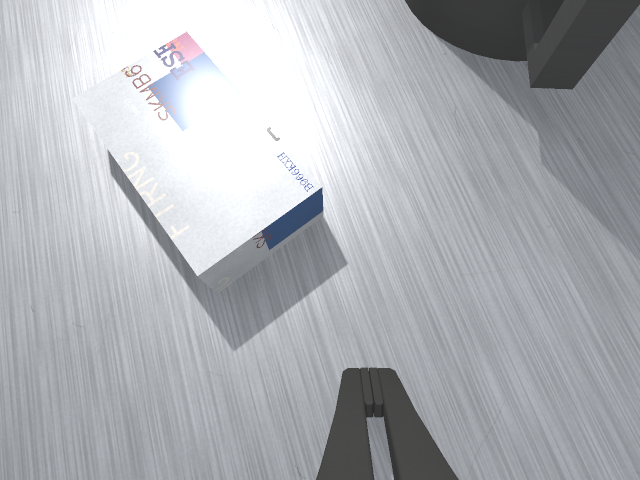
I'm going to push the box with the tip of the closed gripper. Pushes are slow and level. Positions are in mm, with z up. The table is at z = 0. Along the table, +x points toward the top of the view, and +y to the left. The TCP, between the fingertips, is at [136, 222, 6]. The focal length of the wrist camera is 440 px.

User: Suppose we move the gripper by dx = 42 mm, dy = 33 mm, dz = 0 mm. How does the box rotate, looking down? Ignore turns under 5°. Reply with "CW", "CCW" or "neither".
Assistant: neither
